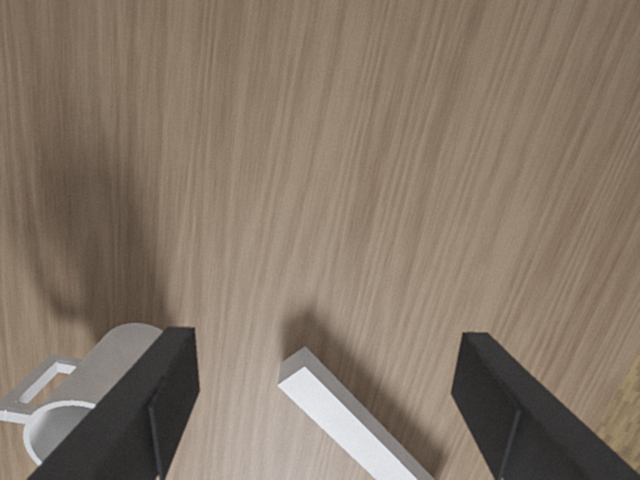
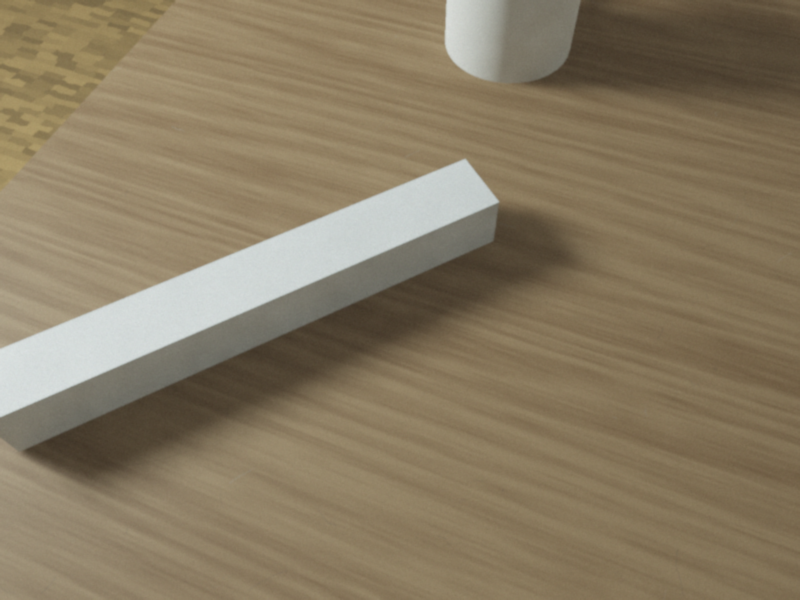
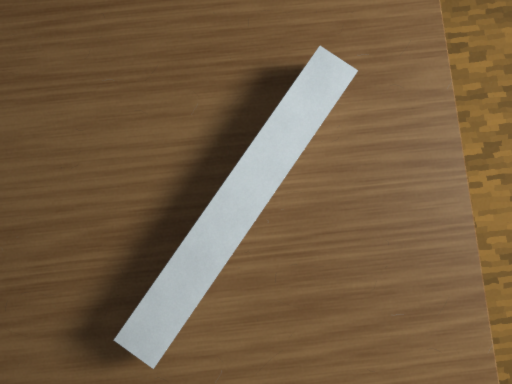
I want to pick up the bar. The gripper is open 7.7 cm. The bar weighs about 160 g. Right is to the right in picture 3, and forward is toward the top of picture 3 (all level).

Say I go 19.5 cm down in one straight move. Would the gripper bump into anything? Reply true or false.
true
